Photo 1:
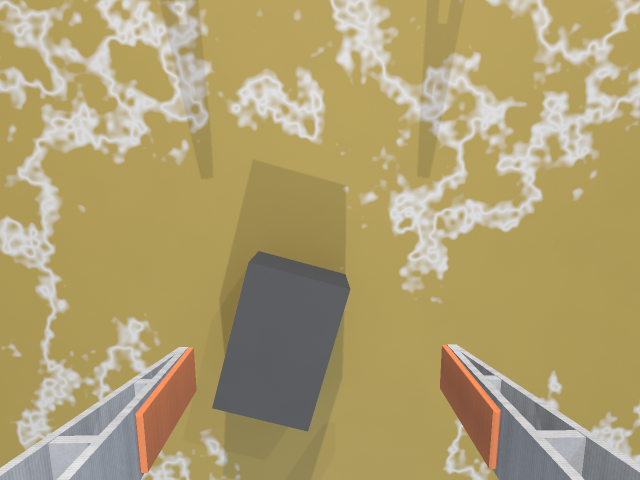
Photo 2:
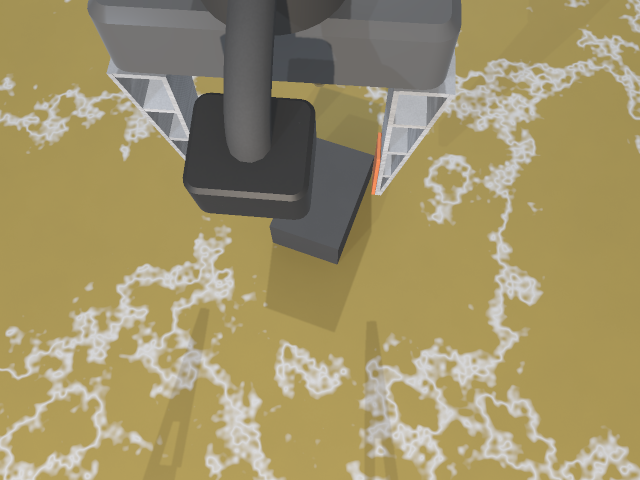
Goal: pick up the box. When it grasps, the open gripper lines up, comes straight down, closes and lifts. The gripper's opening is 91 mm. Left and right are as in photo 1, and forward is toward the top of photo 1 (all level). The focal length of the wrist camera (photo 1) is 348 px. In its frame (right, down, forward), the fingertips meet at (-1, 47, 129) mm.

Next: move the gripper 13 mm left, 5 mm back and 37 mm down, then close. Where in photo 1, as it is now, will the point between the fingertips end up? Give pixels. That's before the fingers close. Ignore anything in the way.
(290, 337)

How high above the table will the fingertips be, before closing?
10 mm

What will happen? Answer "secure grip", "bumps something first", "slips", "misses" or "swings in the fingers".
secure grip
